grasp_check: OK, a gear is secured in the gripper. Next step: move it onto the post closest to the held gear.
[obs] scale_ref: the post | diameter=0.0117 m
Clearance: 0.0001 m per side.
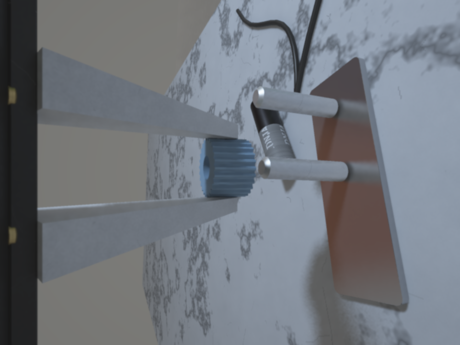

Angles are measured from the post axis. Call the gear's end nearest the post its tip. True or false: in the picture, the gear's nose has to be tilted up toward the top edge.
False
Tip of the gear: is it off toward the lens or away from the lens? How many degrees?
Toward the lens, 2°
